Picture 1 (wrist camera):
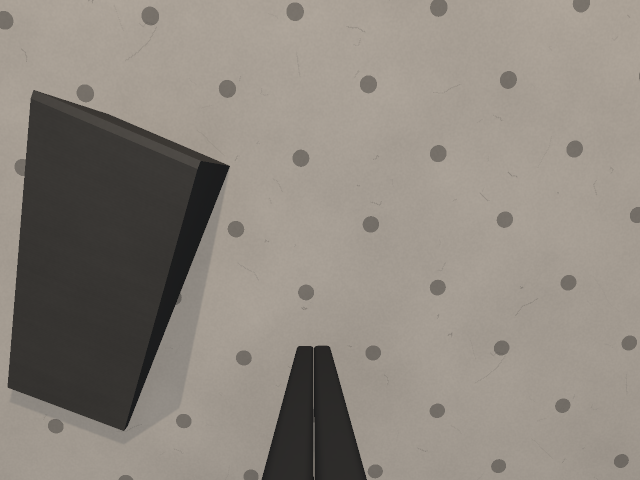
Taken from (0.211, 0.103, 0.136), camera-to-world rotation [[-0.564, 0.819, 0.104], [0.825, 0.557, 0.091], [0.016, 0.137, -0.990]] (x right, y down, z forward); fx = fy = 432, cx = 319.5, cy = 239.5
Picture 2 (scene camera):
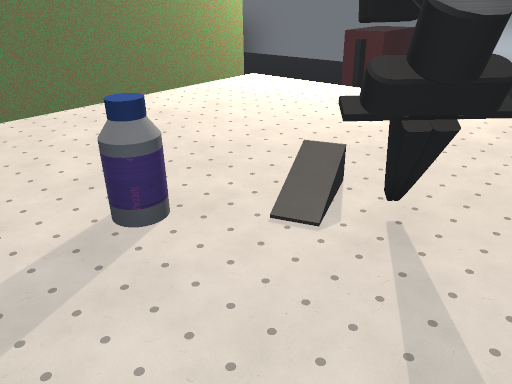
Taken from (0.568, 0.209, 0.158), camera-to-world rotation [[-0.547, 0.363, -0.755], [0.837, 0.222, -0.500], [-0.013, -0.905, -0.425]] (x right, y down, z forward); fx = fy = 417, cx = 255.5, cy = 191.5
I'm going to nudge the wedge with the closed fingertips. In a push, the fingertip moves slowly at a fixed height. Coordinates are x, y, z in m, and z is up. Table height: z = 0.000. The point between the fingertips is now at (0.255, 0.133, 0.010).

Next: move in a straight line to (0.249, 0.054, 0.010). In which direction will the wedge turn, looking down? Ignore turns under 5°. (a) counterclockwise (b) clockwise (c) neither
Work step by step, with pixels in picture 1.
The push goes from (313, 356) to (99, 191).
In picture 1, it goes mostly left.
The center of mass is at (115, 246).
The push's line passes above the center of mass.
Pushing left, above the center of mass, turns it counterclockwise.
Answer: a
